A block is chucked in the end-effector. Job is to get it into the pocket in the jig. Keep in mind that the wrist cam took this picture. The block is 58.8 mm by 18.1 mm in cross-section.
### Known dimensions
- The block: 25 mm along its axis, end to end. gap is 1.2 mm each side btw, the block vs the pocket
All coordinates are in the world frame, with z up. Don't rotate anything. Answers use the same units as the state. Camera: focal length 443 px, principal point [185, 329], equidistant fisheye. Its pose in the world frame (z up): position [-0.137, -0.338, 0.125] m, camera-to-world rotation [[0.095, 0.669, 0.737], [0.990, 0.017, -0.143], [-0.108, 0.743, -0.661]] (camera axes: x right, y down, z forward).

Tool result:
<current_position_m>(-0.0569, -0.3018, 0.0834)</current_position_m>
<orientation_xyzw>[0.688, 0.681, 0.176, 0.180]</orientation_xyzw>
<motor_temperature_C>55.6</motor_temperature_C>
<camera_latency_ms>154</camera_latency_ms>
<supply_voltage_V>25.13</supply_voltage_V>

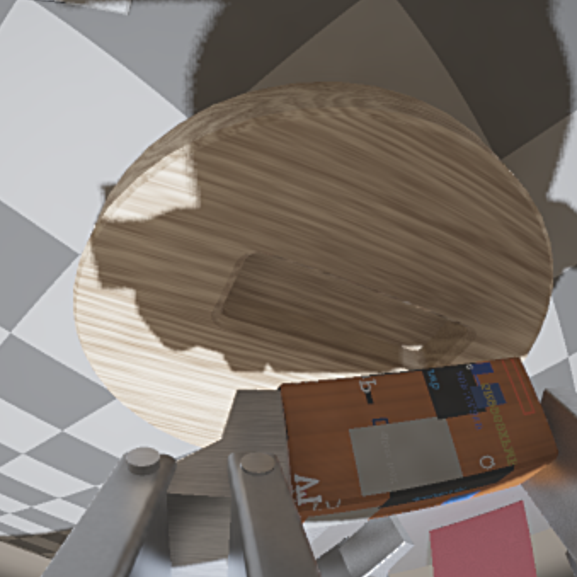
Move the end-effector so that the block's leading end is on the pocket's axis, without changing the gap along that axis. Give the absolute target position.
(-0.0604, -0.3114, 0.0834)
